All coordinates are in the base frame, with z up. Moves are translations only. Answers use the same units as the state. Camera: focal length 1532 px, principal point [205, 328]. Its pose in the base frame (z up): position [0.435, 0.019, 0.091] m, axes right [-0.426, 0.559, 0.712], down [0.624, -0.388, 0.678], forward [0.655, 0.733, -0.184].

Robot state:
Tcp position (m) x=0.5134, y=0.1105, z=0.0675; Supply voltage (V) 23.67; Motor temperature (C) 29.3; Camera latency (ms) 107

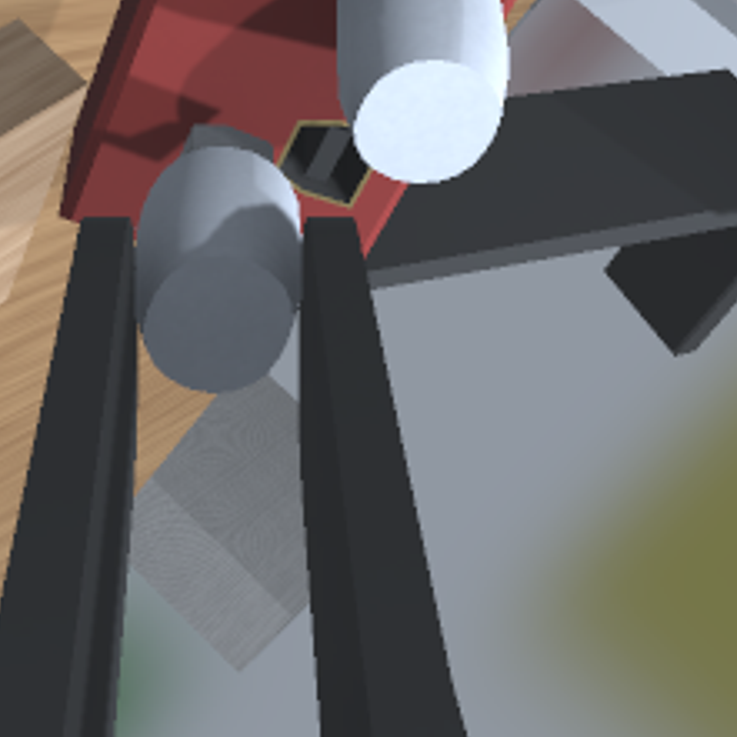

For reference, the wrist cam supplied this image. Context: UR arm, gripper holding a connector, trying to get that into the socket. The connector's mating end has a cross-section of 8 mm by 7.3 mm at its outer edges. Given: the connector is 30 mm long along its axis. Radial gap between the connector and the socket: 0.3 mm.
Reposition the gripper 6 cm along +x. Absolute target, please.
x=0.5734, y=0.1105, z=0.0675
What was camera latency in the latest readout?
107 ms
